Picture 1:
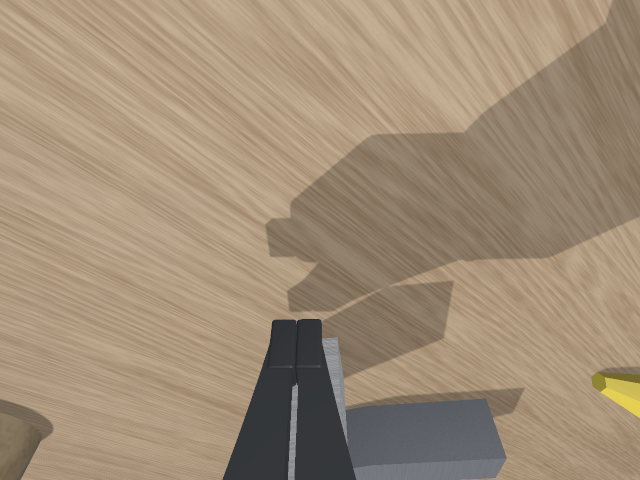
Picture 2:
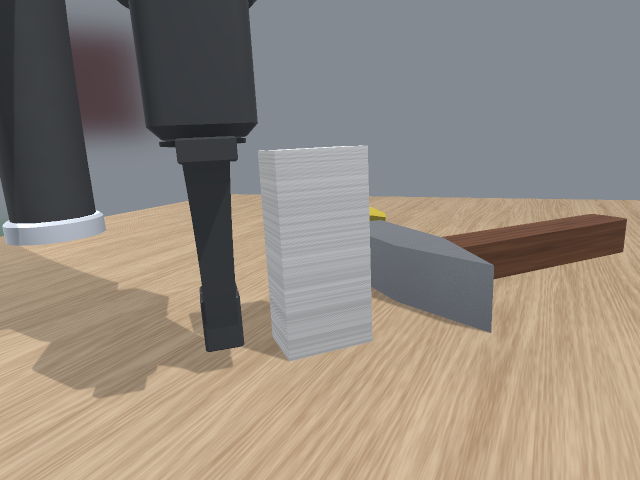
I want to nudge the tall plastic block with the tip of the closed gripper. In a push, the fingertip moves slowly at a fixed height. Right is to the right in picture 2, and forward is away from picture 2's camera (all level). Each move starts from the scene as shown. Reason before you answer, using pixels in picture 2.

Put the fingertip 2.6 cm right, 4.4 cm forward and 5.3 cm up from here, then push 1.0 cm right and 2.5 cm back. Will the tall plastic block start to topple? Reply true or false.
Center of mass: [316, 248]
Path: [291, 184] to [312, 189]
The push is 6.3 cm up, and the edge of the base is 1.2 cm past the center of mass.
Tipping takes table friction over about 0.2, and most tables have more.
Answer: true

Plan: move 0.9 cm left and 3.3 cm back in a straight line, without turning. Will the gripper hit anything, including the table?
Path of the gripper's tip: [224, 339] to [171, 389]
Height above the table: 1.0 cm to 1.0 cm
Nothing is in the way.
Answer: No.
